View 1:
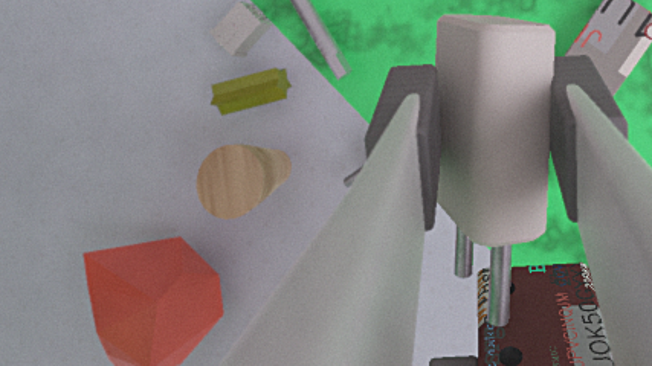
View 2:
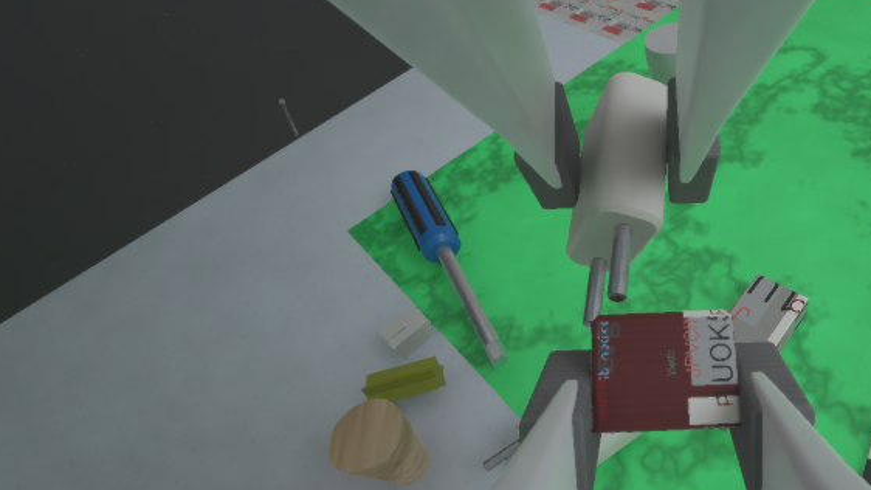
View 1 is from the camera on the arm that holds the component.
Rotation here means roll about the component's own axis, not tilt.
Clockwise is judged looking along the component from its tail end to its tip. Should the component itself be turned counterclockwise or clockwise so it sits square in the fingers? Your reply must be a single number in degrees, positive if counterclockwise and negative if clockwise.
-23.4
